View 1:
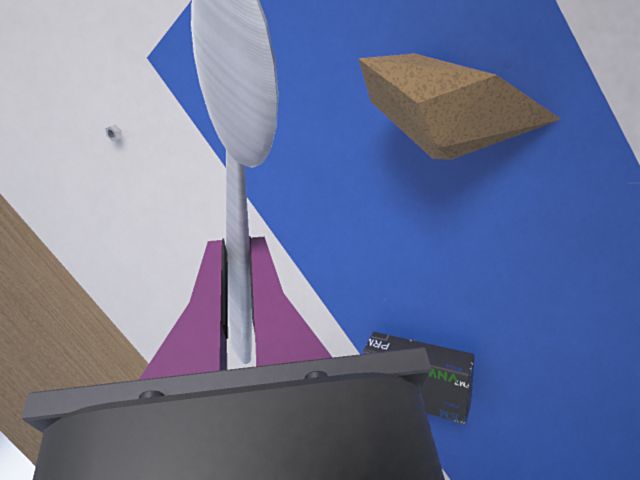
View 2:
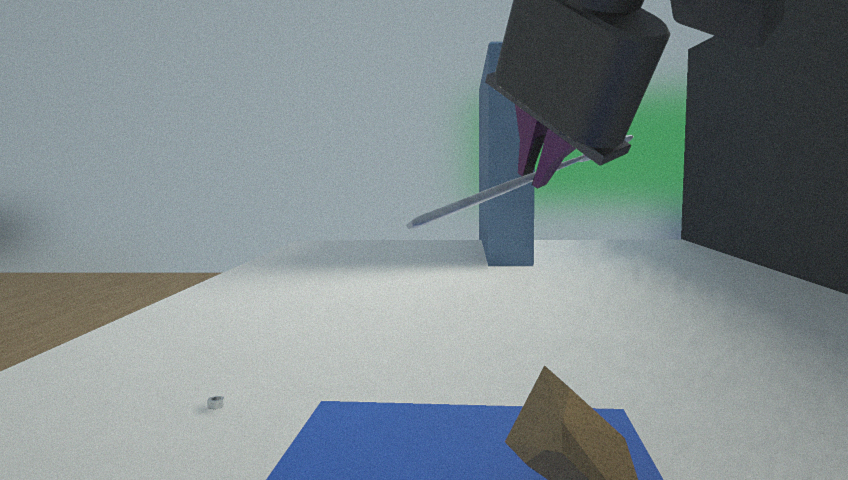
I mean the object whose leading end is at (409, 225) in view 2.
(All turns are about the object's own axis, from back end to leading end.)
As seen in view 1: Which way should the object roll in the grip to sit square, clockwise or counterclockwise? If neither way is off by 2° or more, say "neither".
Clockwise

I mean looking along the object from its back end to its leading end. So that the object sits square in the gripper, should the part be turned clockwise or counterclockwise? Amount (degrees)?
31° clockwise

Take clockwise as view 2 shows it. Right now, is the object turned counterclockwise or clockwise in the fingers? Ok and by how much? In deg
31° clockwise

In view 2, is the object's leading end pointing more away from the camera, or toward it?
Toward
